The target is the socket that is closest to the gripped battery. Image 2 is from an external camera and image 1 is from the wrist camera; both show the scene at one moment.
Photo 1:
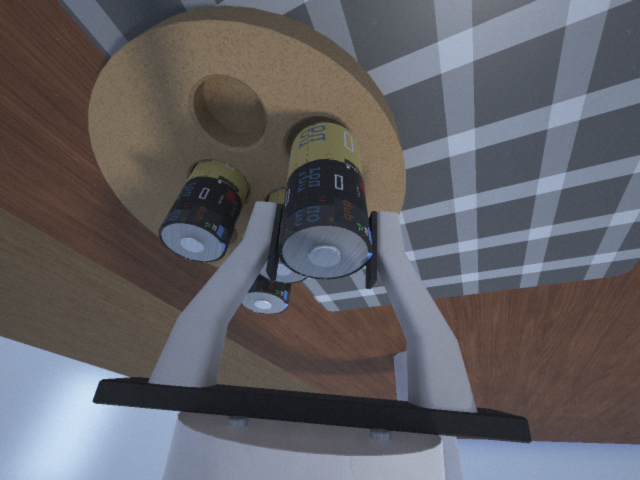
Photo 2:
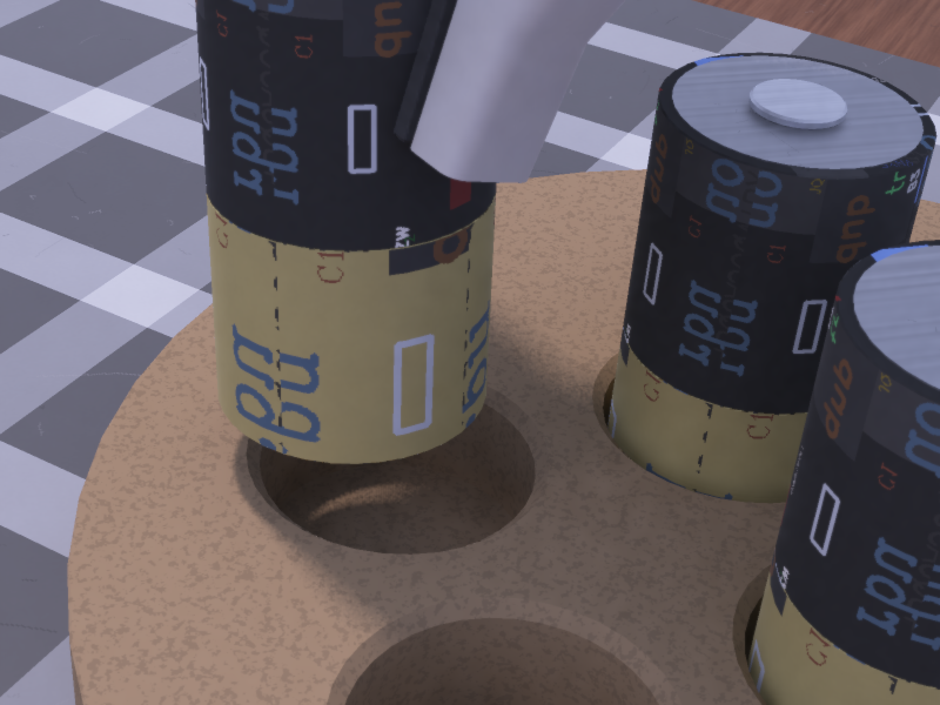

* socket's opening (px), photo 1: (318, 151)
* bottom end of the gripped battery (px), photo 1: (325, 154)
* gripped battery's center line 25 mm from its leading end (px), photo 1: (325, 187)
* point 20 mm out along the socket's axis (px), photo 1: (315, 175)
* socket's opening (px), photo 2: (398, 452)
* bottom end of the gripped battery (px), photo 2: (352, 387)
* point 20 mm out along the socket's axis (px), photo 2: (406, 321)
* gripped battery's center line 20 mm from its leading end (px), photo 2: (352, 244)
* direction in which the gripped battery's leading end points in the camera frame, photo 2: [-0.04, 0.85, 0.53]
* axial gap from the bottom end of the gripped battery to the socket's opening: 9.7 mm
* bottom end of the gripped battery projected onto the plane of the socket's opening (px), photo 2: (350, 449)
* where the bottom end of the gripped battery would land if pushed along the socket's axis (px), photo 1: (326, 143)
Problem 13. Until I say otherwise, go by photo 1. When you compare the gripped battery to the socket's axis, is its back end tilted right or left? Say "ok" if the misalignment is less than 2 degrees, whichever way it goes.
right
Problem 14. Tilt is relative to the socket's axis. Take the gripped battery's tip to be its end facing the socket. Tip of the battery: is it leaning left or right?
Left.
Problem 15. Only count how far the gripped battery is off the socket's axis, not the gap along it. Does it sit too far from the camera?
No.
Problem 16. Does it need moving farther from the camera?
Yes.
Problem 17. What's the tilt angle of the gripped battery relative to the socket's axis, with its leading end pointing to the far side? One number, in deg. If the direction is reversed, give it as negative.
0
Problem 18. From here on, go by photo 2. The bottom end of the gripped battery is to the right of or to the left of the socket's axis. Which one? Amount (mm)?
6.1 mm left
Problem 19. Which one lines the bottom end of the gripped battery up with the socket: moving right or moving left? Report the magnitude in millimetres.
6.1 mm right
